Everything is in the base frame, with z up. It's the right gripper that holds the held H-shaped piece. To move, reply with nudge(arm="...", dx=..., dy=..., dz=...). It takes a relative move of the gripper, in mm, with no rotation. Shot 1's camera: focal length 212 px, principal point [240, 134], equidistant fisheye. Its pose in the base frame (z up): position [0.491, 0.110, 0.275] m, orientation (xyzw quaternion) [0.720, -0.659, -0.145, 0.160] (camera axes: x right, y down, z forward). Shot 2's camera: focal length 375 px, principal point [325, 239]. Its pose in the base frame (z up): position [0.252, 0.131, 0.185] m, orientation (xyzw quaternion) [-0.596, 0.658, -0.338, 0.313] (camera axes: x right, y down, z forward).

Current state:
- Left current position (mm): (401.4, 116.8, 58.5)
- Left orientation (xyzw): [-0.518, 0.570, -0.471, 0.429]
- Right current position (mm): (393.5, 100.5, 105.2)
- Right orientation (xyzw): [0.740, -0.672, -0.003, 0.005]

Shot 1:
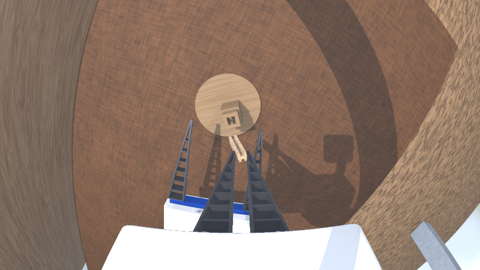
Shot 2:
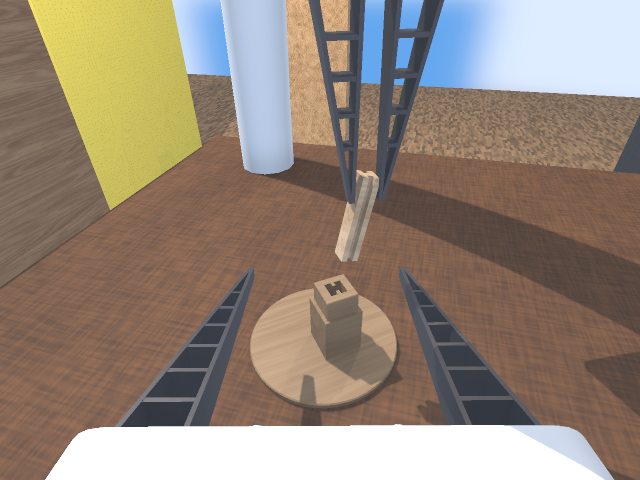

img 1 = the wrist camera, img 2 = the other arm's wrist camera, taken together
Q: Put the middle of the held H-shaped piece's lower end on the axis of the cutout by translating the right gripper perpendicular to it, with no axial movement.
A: nudge(arm="right", dx=9.7, dy=3.5, dz=0.0)
